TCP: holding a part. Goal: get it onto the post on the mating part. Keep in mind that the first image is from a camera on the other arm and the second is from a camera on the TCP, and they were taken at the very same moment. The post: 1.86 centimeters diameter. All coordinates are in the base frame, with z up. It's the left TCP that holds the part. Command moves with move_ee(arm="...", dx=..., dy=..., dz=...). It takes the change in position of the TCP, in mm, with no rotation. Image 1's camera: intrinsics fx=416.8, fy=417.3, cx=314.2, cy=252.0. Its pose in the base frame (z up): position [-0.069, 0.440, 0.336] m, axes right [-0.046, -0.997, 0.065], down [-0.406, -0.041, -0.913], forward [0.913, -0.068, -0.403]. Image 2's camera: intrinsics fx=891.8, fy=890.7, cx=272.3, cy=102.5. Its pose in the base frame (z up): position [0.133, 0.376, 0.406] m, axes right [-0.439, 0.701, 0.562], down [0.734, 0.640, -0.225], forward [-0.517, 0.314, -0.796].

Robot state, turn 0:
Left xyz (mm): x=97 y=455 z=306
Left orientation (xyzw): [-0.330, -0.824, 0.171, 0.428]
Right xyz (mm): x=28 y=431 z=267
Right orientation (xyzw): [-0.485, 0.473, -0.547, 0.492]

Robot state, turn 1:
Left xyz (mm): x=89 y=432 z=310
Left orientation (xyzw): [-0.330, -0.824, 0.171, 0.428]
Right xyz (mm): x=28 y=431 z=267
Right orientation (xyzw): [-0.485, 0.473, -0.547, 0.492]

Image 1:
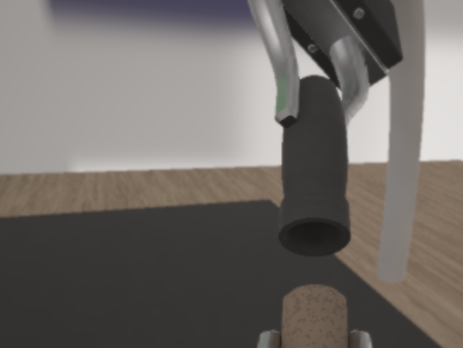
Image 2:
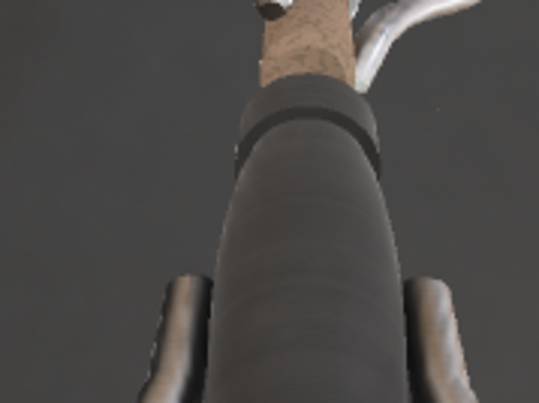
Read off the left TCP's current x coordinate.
89
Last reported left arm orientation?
[-0.330, -0.824, 0.171, 0.428]
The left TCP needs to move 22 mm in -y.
move_ee(arm="left", dx=0, dy=-22, dz=0)
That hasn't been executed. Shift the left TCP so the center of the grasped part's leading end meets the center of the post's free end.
move_ee(arm="left", dx=-16, dy=0, dz=-12)
